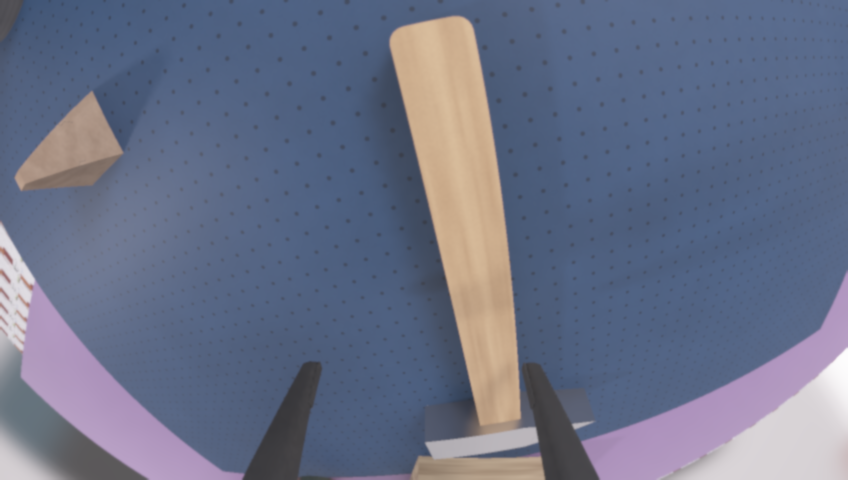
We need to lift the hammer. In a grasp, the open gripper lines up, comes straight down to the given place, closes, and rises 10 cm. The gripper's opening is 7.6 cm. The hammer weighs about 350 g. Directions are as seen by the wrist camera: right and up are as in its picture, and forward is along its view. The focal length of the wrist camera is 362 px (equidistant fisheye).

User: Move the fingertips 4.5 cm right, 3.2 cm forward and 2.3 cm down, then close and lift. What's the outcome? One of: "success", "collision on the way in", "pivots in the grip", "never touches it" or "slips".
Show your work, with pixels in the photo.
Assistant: Open fingertips: [437, 389] and [587, 379]
Their height above the table: 1.3 cm
Way in: clear.
The fingers overlap it by 0.5 cm from their tips.
Width at the pads: 2.0 cm
Once gripped, the pads press on it head-on.
Weight: about 350 g
Center of mass: [493, 414], 2.7 cm horizontally from the middle of where it's gripped
The pads can hold that.
Answer: success

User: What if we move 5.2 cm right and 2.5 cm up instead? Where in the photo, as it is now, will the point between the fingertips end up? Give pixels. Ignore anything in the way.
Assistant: [559, 300]

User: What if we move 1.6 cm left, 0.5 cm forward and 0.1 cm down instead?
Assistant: [378, 365]
